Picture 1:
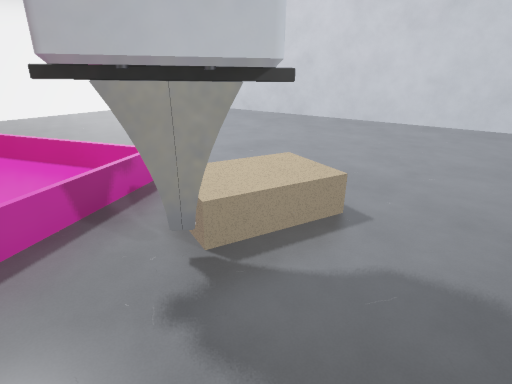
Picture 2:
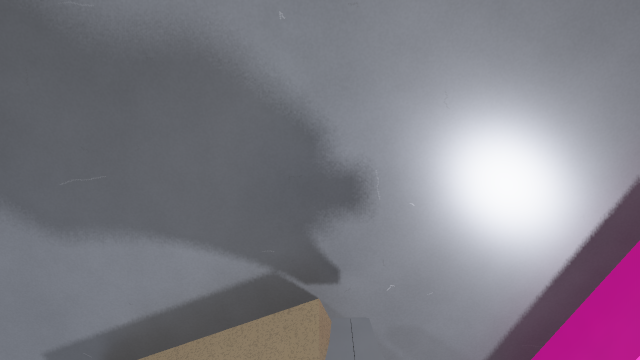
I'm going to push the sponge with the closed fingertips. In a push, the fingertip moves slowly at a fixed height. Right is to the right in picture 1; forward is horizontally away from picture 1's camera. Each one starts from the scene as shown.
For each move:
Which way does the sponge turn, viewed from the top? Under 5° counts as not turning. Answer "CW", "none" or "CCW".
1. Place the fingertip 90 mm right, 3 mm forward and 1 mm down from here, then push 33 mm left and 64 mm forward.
CCW
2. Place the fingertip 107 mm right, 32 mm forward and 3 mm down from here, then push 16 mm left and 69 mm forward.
CCW
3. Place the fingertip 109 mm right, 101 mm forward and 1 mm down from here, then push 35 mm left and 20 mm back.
none
